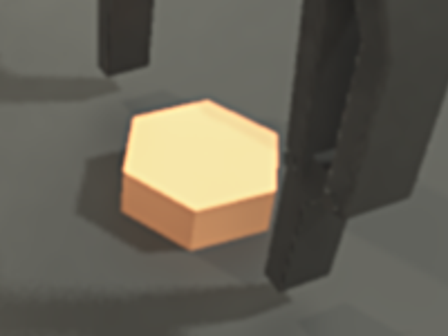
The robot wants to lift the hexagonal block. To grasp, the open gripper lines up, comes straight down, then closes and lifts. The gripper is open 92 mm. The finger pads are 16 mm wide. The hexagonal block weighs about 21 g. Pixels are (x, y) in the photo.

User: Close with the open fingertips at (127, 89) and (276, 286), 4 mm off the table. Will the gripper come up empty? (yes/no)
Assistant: no
